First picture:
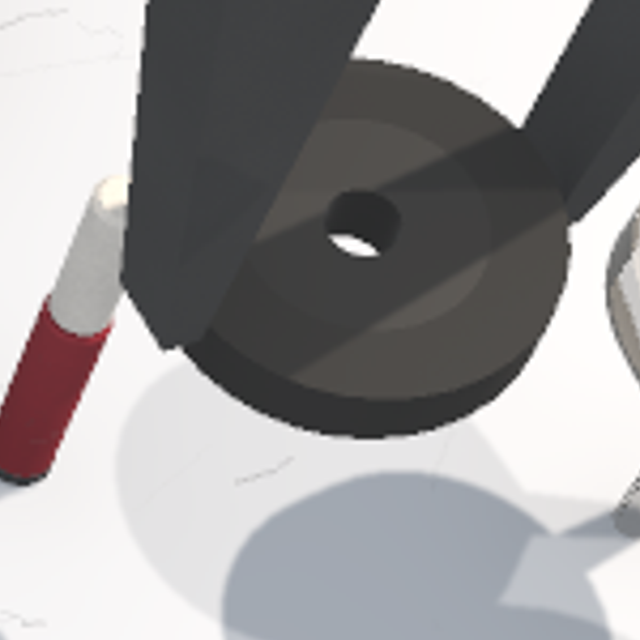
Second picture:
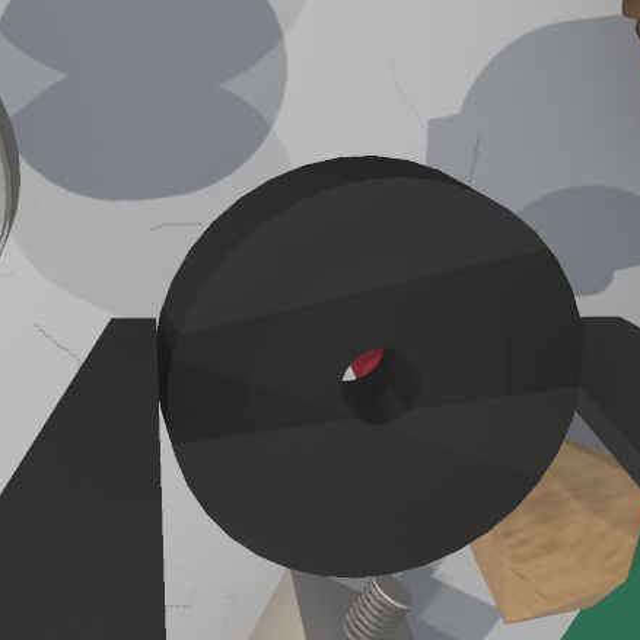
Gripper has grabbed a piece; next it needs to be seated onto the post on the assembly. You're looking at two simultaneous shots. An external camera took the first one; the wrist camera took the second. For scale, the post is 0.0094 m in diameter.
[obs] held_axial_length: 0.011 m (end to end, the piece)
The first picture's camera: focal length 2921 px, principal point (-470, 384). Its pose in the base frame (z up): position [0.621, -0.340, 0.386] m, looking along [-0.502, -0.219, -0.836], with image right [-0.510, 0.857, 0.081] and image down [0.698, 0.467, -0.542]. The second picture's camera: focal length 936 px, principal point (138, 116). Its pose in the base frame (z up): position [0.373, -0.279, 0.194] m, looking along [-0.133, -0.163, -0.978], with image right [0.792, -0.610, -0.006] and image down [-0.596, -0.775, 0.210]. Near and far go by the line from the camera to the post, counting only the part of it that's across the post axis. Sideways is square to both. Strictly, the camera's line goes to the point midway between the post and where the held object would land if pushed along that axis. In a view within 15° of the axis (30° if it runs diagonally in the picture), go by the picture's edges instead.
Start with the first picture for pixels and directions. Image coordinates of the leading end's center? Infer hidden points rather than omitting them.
(345, 268)
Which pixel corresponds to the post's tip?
(126, 198)
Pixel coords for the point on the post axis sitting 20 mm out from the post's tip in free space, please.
(164, 108)
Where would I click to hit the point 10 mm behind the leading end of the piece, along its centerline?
(360, 227)
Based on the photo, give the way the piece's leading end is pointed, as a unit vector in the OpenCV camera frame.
[0.04, 0.49, 0.87]
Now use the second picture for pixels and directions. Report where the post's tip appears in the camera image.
(439, 473)
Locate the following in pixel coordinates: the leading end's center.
(348, 345)
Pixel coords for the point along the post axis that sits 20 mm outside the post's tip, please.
(487, 564)
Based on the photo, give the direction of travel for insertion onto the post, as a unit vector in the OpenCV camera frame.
[0.01, -0.21, 0.98]
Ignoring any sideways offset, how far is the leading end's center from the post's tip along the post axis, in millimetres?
10.0 mm
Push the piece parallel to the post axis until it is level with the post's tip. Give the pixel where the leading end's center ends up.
(333, 314)
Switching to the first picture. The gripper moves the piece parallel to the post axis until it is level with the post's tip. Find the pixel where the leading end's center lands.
(322, 311)
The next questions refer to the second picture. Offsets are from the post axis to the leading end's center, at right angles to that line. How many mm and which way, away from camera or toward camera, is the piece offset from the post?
30.3 mm toward the camera.
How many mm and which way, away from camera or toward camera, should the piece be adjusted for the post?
30.3 mm away from the camera.
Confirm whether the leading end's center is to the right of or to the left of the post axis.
left
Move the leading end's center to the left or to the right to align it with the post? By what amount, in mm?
3.2 mm right
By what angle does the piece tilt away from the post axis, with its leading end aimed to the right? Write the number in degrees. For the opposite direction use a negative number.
-7
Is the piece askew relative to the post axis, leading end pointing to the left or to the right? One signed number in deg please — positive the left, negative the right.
7
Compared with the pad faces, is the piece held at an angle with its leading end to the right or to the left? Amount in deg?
8° left
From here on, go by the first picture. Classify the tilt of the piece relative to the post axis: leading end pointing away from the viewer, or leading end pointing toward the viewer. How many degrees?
6° away
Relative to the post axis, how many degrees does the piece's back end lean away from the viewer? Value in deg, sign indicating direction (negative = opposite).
-6
